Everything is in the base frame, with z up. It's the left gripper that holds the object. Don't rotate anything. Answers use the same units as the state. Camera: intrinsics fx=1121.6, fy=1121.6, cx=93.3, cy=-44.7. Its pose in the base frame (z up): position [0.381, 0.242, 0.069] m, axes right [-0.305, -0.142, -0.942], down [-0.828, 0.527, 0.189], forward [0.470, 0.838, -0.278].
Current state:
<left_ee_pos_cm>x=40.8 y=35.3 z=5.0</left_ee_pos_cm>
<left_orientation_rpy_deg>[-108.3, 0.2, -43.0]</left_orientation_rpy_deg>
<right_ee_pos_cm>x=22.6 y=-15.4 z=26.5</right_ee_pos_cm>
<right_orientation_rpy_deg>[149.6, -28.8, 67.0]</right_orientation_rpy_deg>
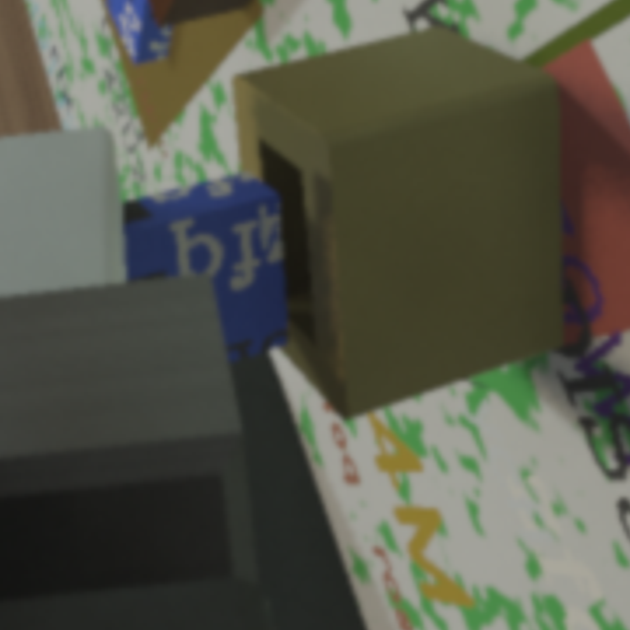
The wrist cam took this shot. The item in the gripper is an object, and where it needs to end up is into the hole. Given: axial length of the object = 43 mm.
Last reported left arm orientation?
[-108.3, 0.2, -43.0]

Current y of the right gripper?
-15.4

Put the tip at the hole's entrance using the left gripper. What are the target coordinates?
x=40.9 y=35.1 z=4.8
